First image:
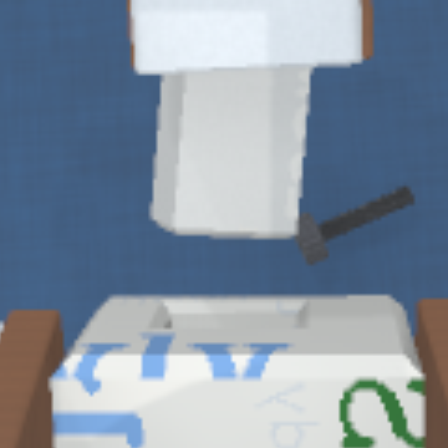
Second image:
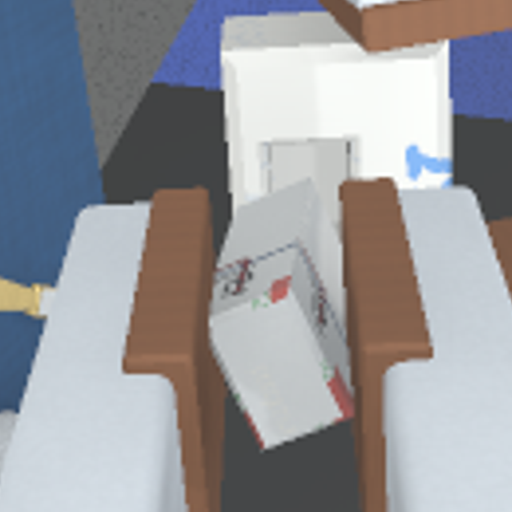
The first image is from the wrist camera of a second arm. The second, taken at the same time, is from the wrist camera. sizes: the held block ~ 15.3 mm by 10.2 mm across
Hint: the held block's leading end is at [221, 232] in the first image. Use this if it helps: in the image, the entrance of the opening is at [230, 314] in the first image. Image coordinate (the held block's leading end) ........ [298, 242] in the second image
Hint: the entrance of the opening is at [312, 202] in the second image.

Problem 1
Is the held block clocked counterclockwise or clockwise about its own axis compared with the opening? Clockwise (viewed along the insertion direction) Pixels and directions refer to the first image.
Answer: Counterclockwise
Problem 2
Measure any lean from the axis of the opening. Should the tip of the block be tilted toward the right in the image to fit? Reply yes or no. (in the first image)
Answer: yes
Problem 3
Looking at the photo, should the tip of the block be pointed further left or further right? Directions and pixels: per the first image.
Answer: It should be pointed further right.
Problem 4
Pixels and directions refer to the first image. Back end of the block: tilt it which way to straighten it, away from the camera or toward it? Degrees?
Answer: Toward the camera, 4°
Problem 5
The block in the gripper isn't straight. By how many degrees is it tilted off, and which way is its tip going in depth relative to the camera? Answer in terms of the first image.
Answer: 4°, tip toward the camera
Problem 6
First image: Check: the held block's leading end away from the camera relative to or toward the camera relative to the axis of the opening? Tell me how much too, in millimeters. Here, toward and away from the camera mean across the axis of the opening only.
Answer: Away, 2 mm
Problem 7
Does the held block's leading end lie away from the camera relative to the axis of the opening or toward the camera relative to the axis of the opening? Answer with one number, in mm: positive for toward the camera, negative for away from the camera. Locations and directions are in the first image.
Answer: -2
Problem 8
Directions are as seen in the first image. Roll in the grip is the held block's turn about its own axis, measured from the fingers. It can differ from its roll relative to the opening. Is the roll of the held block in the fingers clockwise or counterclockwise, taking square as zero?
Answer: Counterclockwise
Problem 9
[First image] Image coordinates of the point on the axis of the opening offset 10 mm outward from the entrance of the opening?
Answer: [228, 233]
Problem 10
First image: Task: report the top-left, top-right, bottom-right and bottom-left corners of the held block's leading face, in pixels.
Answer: [158, 225], [262, 230], [287, 239], [177, 234]
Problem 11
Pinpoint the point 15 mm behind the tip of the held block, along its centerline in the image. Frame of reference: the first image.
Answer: [232, 108]
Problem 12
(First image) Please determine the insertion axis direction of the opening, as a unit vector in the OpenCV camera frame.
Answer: [0.02, 0.98, 0.18]
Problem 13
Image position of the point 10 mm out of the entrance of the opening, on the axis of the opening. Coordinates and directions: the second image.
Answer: [314, 235]
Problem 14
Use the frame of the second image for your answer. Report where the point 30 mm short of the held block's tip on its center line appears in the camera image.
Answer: [279, 346]
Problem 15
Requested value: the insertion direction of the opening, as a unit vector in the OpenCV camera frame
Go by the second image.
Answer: [0.02, -0.33, 0.94]
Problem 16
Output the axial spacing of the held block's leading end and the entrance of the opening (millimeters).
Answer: 10 mm
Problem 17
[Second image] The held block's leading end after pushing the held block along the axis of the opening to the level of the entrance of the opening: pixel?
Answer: [297, 210]
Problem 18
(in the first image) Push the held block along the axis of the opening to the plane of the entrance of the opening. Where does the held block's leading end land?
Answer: [223, 309]
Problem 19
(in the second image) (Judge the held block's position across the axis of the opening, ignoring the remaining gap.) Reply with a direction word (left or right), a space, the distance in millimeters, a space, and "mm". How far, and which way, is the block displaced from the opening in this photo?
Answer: left 2 mm
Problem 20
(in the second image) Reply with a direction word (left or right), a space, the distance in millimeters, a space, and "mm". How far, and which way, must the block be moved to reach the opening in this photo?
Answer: right 2 mm
